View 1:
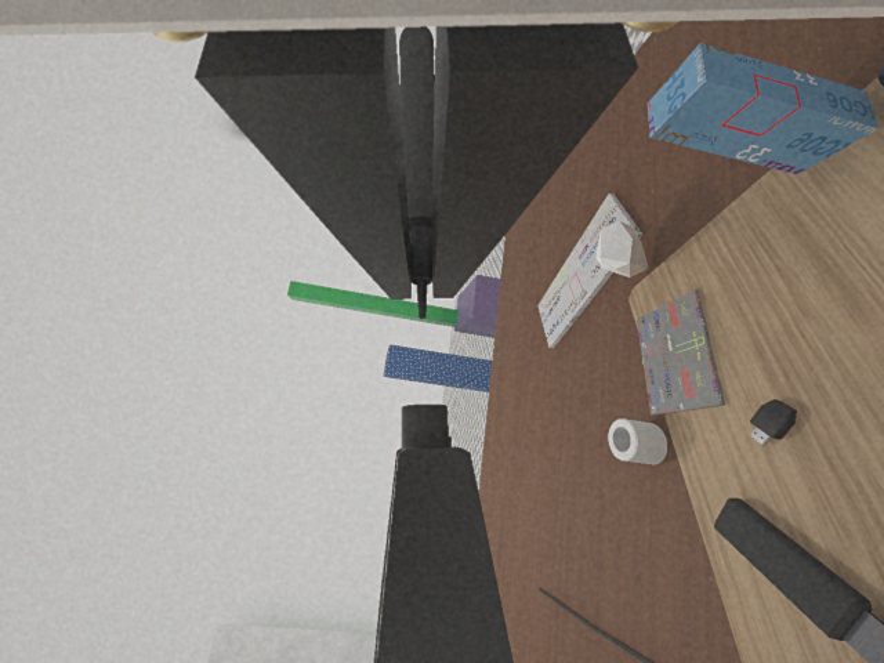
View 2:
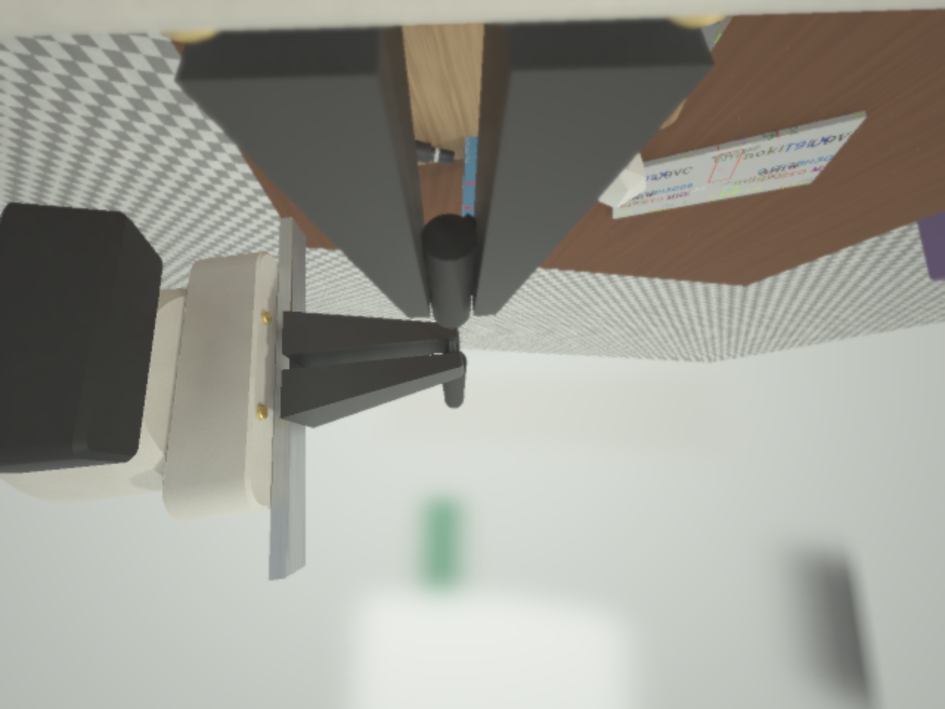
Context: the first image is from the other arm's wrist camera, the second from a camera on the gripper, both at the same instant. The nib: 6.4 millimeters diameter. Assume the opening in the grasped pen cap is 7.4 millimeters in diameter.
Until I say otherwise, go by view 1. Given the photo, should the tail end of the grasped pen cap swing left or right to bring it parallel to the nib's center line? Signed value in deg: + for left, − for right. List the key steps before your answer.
Leading end at (424, 406)
10 mm back along its center line: (425, 450)
If it were straight, that would be at (425, 450)
The difference has a component of 0.0 px left
At about 4.37 px/mm, that's 0.0 / 4.37 = 0.0 mm
Its tail end leans asin(0.0 / 10) = 0° that way
Final answer: 0
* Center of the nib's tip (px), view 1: (422, 317)
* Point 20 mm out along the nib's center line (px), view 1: (424, 395)
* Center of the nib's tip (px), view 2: (452, 339)
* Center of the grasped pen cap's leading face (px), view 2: (451, 311)
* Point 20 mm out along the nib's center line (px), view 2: (451, 314)
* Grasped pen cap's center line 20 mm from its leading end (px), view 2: (450, 274)
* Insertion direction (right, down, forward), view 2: [0.01, 0.32, 0.95]
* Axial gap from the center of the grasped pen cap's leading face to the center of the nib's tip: 22.5 mm
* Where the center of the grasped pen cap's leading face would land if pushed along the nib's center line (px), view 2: (452, 339)
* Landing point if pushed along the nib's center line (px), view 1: (422, 317)
